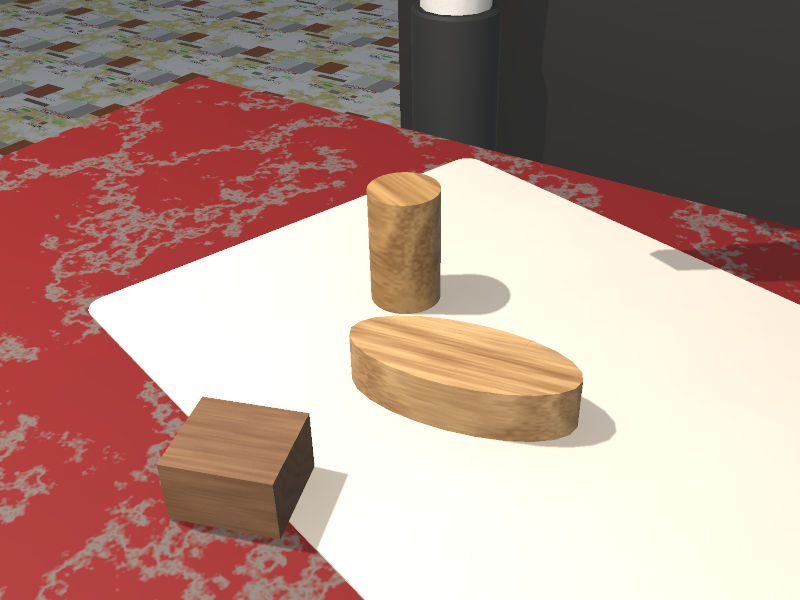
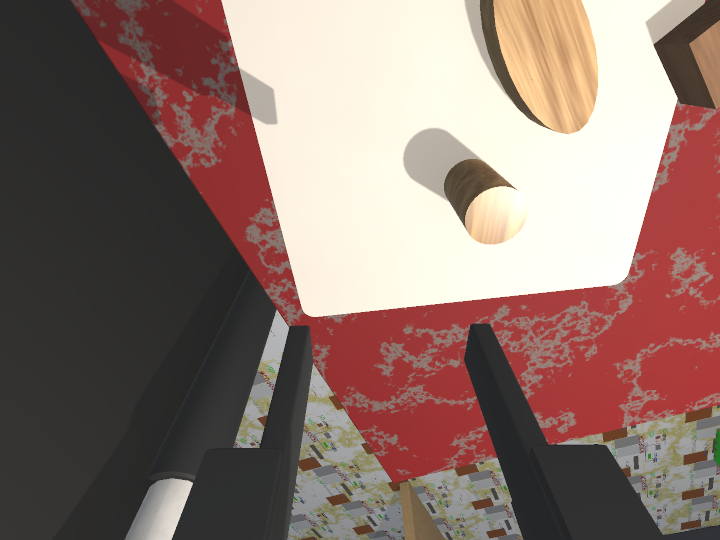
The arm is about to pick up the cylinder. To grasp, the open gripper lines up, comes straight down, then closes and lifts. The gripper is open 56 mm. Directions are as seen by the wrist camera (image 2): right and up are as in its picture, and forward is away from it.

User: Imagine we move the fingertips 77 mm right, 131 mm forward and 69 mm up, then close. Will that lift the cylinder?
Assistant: Yes.

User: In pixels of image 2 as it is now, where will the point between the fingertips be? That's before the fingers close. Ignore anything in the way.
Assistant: [481, 210]

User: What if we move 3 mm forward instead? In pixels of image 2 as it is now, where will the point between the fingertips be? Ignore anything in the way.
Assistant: [388, 339]

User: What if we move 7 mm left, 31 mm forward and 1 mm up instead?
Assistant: [367, 325]

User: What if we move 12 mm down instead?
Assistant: [388, 373]
